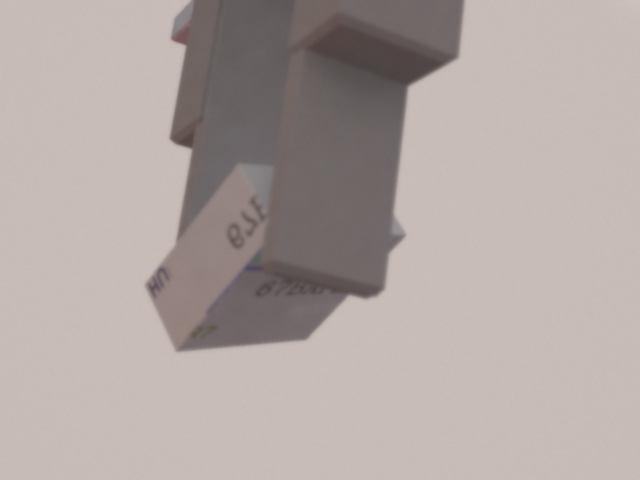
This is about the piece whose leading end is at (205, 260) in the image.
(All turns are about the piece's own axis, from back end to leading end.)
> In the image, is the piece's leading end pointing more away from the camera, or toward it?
toward

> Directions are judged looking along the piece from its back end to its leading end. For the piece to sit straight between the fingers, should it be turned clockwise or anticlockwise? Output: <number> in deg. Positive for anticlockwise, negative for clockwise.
28.3

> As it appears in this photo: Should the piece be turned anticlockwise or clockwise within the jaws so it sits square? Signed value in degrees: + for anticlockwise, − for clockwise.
-28.3

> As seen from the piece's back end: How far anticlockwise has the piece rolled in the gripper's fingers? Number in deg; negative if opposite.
-28.3
